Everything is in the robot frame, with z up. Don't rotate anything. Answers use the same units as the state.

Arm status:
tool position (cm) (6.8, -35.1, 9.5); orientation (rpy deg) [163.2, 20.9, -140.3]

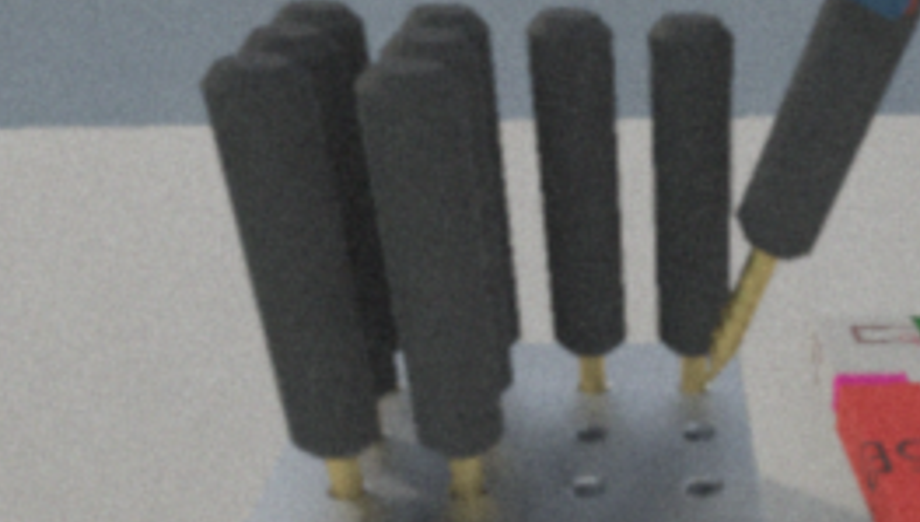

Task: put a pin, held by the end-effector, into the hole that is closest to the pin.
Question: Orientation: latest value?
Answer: [163.2, 20.9, -140.3]
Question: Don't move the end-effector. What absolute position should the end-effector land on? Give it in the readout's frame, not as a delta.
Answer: (6.8, -35.1, 9.5)
